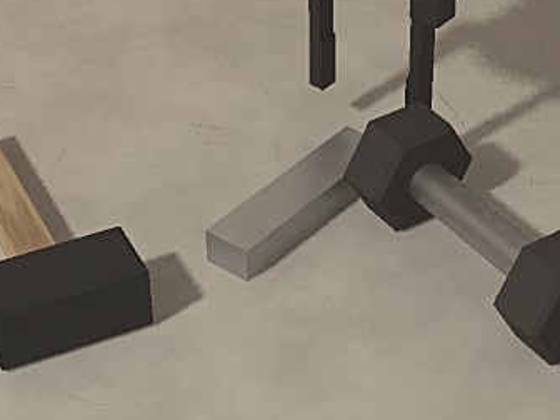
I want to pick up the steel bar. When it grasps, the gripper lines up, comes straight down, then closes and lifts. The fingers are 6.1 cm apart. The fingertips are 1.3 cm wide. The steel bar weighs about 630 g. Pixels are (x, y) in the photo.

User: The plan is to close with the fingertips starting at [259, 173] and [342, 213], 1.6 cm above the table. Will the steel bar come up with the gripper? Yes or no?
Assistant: Yes
